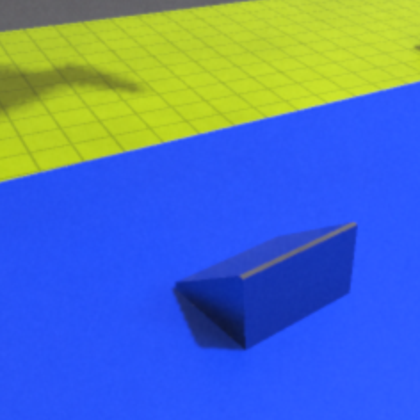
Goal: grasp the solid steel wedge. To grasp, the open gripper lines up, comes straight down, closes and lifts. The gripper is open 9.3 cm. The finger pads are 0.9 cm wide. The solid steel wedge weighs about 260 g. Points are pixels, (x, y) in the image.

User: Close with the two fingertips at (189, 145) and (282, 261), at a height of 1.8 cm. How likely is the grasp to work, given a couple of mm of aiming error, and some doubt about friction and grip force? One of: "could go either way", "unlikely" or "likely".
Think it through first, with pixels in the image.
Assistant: Way in: a finger hits the solid steel wedge at (306, 243).
Answer: unlikely
